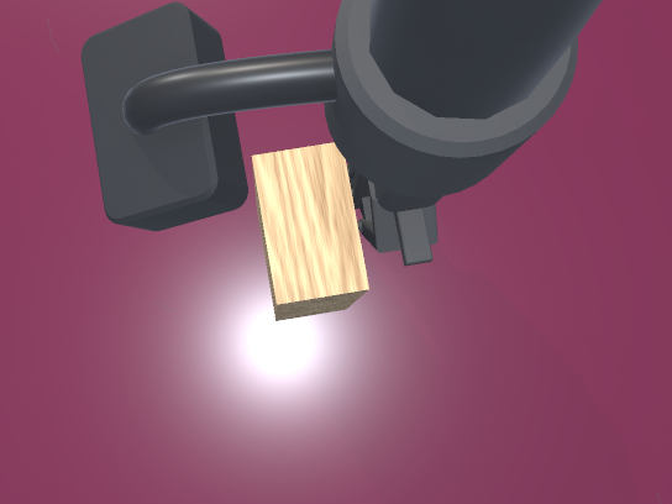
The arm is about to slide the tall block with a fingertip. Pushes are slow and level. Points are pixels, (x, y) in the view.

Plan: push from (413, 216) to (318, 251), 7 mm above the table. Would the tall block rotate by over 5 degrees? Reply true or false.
false
